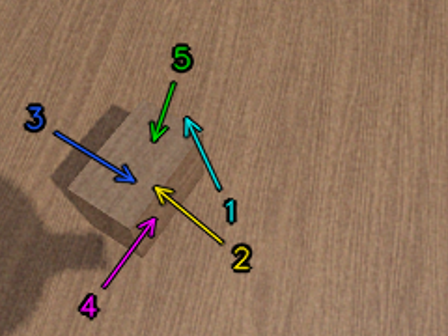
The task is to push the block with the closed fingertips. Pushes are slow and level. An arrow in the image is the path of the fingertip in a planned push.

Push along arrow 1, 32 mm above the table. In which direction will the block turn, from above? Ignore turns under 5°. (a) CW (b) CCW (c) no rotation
b
